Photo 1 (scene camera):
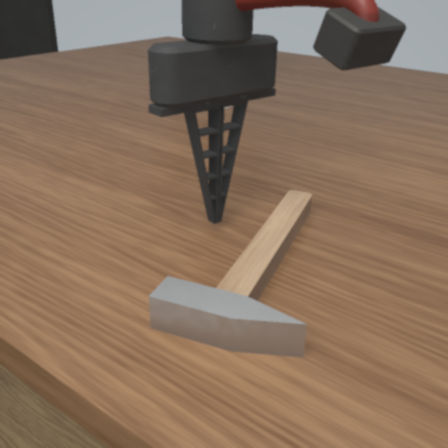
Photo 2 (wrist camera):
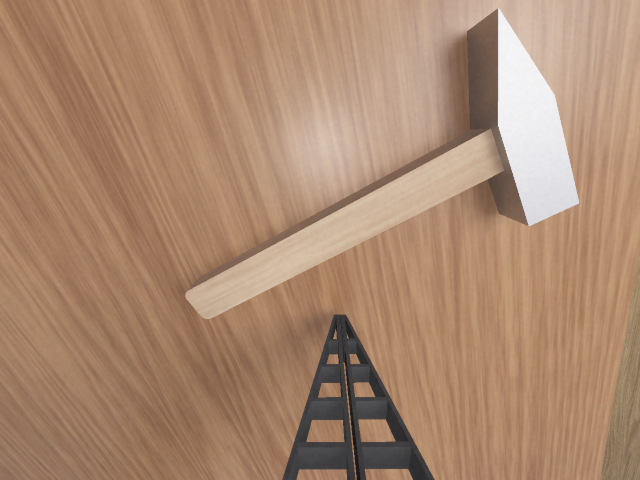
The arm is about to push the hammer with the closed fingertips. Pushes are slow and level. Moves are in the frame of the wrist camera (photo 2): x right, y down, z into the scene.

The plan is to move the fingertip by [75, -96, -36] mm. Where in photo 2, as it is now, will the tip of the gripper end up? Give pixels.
[496, 148]

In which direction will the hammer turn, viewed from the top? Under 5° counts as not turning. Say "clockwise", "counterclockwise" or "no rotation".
clockwise
